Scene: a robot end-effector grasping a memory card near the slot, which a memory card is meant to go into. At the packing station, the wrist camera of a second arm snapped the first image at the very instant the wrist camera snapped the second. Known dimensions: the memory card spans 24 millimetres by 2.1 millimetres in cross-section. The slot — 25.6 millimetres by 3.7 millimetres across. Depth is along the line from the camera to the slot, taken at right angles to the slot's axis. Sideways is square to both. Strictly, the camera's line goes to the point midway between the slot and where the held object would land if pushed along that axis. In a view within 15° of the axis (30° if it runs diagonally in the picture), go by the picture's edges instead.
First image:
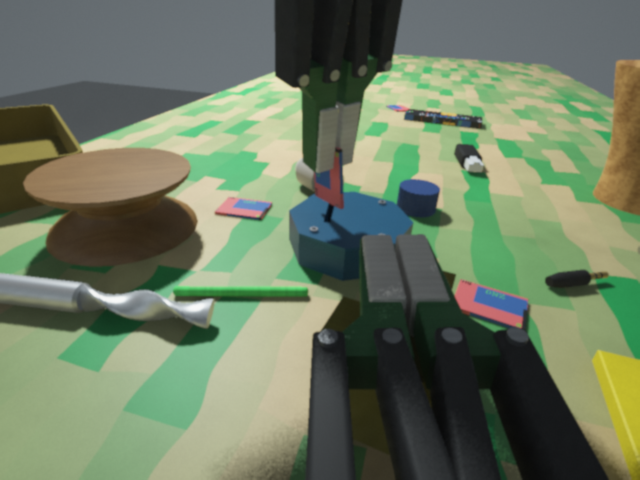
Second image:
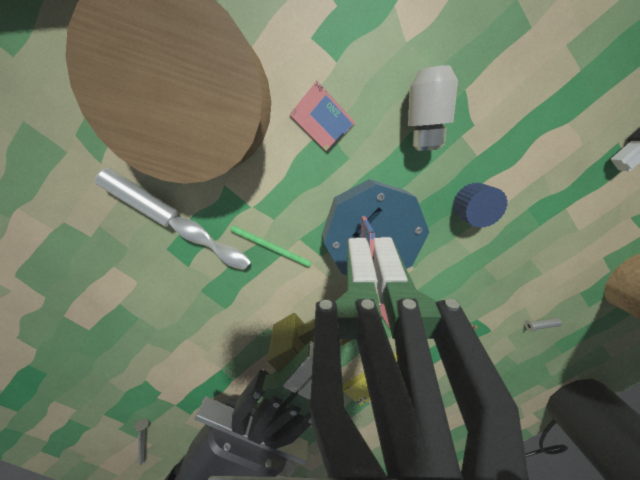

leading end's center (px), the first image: [329, 202]
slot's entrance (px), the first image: [329, 212]
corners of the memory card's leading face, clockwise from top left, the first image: [315, 195], [318, 194], [343, 208], [340, 209]
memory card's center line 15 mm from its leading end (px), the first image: [327, 175]
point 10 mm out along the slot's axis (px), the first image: [330, 195]
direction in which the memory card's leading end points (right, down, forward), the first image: [0.06, 0.87, 0.49]
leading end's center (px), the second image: [363, 235]
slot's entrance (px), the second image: [366, 223]
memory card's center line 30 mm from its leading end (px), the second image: [371, 254]
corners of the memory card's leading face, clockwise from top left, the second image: [361, 216], [365, 216], [364, 253], [361, 253]
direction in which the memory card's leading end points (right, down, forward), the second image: [0.02, -0.33, 0.94]
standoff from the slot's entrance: 8.9 mm
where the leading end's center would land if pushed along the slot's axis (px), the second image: [360, 230]
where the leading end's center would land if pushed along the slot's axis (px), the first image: [328, 216]

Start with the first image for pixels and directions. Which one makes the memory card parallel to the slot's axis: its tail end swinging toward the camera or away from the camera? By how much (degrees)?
toward, 1°

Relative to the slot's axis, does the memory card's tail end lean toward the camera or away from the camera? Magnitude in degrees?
away, 1°

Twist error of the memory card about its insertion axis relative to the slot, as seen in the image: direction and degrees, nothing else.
counterclockwise 42°

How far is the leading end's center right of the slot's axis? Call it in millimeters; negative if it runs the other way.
-0.6

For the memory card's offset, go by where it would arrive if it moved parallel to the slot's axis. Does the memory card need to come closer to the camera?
No.

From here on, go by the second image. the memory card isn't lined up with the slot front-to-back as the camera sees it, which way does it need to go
forward, toward the camera

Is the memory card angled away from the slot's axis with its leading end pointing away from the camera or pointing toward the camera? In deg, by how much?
away, 6°

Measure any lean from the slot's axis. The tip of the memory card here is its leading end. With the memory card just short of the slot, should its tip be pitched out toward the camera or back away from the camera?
Out toward the camera

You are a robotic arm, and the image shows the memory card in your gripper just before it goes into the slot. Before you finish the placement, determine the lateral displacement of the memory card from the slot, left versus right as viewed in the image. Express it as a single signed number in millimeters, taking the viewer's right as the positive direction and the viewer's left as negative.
-5.5 mm
